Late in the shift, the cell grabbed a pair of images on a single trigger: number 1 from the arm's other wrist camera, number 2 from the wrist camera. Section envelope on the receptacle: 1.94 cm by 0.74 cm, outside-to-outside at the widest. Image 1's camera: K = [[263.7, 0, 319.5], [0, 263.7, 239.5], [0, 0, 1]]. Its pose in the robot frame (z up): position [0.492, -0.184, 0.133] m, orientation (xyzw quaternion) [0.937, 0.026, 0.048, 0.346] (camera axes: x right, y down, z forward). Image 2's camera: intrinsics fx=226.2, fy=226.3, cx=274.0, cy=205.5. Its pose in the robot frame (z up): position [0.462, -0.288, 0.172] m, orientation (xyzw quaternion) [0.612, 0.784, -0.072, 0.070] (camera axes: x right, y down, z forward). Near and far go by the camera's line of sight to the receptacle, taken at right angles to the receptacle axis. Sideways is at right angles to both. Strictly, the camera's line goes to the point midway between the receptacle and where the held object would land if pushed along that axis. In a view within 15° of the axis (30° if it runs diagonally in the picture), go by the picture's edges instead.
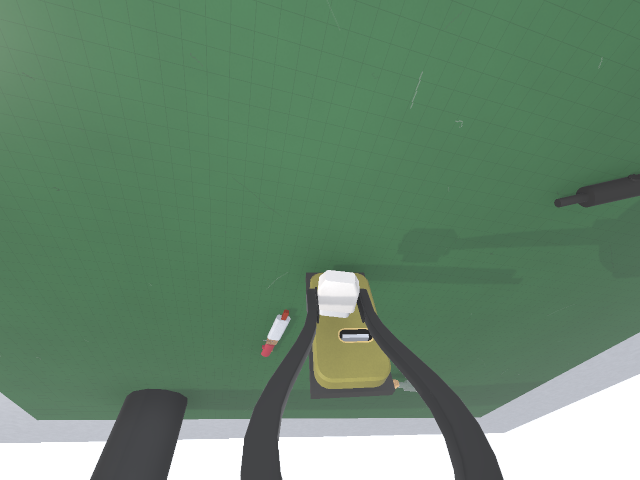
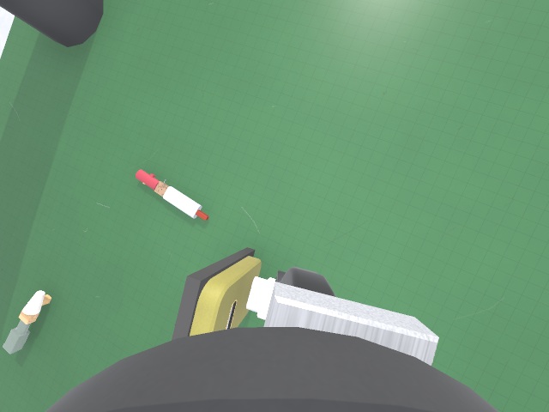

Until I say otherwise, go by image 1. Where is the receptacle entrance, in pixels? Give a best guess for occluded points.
(356, 335)
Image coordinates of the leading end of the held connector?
(333, 311)
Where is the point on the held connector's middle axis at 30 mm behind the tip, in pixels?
(340, 277)
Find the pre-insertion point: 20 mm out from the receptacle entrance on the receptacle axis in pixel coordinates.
(362, 314)
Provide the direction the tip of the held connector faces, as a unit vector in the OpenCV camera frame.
[-0.08, 0.76, 0.65]
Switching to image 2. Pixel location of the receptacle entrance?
(230, 319)
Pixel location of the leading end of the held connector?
(251, 292)
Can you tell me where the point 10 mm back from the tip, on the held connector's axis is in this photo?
(267, 297)
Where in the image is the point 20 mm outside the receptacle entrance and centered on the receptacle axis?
(265, 332)
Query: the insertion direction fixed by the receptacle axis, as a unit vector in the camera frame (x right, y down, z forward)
[-0.95, -0.24, 0.20]
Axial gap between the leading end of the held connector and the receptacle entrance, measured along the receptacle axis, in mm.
4.7 mm
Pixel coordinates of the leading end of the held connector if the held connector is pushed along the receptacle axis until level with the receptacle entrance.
(243, 289)
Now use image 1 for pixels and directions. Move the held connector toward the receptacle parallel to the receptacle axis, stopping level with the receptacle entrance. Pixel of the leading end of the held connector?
(332, 316)
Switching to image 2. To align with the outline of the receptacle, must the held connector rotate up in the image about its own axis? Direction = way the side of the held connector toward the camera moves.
No
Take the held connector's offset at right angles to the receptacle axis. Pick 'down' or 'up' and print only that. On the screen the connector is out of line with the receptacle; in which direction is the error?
up
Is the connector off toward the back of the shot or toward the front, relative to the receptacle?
Toward the back
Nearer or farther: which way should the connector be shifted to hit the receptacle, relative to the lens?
Nearer
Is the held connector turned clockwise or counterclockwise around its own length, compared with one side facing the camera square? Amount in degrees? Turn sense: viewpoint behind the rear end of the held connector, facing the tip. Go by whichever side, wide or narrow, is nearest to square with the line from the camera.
Counterclockwise, 15 deg
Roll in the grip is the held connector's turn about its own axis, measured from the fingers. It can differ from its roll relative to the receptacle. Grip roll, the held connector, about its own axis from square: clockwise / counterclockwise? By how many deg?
Clockwise, 8 deg
